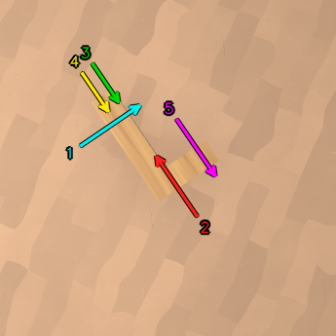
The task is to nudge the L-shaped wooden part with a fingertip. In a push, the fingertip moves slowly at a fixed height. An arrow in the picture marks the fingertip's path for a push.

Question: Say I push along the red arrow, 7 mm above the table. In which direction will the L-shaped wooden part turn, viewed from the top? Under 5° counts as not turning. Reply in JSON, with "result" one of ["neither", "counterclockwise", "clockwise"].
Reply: {"result": "neither"}

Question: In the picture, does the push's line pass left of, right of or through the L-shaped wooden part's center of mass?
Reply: Through it

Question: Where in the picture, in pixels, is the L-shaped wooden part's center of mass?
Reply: (152, 151)
